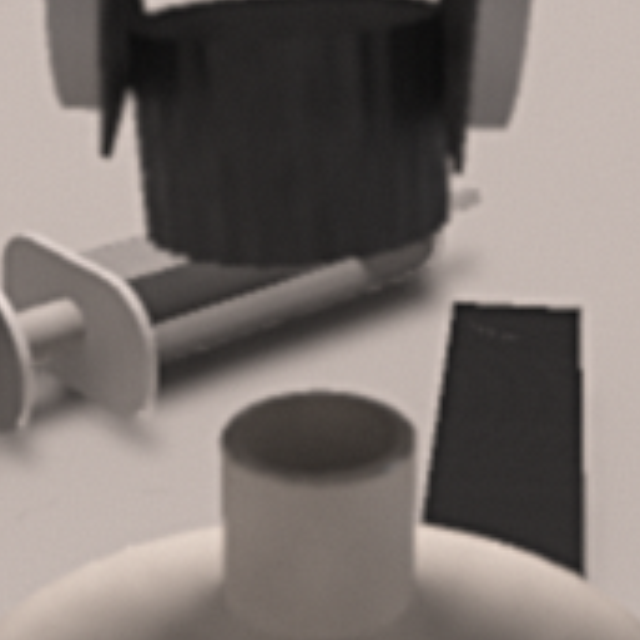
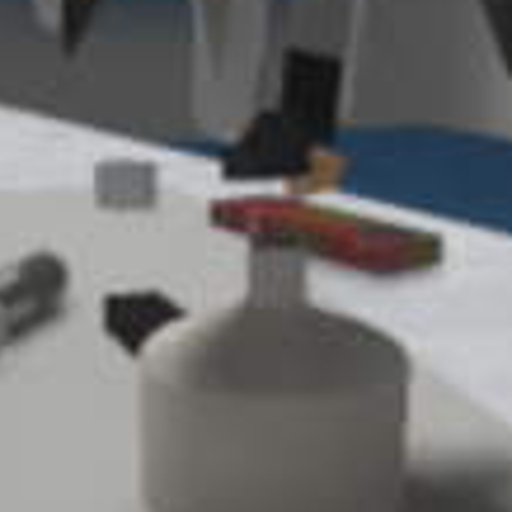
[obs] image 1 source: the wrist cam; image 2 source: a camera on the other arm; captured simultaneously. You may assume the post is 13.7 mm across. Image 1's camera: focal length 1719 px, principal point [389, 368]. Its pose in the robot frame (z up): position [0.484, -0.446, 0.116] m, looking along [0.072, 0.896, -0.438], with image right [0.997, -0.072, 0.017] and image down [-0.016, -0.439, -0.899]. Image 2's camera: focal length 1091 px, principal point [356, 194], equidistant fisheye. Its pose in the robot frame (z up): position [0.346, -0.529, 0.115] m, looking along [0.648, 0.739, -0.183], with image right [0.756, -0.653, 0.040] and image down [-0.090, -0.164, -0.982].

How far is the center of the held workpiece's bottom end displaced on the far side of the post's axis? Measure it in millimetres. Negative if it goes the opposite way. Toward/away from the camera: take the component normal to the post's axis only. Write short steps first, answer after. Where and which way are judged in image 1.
Image 1: lower end at [299, 222], post at [319, 433]
Image 2: lower end at [267, 176], post at [277, 242]
Let g be the gap along the axis, d the offset away from image 1's camera, and s the offset to the right in image 1
s ≈ -1.3 mm
In image 1 it looks 14.0 mm out along the axis: 0.88 g + 0.47 d = 14.0
In image 2 it looks -2.6 mm across the axis (right is positive): -0.58 d + 0.81 s = -2.6
Solving: g = 14.5 mm, d = 2.7 mm
=> +2.7
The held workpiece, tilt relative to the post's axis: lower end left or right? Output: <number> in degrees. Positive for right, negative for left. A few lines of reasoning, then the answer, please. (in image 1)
Lower end at [299, 222]
10 mm back along its center line: [288, 72]
If it were straight, that would be at [298, 75]
The difference has a component of 9.9 px left
At about 15.54 px/mm, that's 9.9 / 15.54 = 0.6 mm
Its top leans asin(0.6 / 10) = 3° that way, so its lower end points right
=> +3
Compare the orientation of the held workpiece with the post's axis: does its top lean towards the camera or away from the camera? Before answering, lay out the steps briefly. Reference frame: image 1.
If it were straight, the held workpiece would be seen about 69° from end-on
It's seen about 75° from end-on
Its top leans 75 - 69 = 6° away from the camera, so its lower end points towards the camera
=> away
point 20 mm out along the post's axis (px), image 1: [318, 155]
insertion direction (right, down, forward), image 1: [-0.02, 0.90, 0.44]
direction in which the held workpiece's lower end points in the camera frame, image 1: [0.05, 0.94, 0.35]
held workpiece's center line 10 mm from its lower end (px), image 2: [263, 130]
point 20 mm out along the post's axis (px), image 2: [279, 152]
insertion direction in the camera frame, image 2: [-0.04, 0.98, 0.18]
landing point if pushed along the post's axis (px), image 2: [265, 240]
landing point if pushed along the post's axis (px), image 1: [300, 415]
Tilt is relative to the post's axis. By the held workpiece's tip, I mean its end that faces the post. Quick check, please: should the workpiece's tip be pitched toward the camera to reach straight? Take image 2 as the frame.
No
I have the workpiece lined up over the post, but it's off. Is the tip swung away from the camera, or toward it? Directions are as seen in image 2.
Toward the camera.
